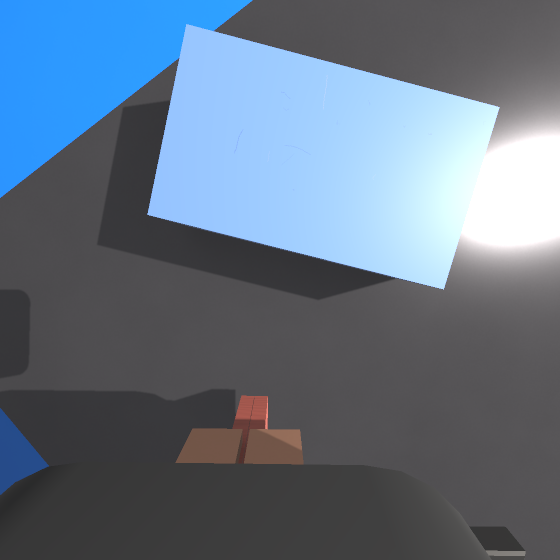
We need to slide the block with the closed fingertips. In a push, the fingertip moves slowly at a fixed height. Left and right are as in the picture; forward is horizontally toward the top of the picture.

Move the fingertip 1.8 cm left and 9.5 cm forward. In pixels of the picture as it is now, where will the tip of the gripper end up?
(204, 176)

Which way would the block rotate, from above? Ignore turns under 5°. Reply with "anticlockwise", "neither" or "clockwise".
clockwise
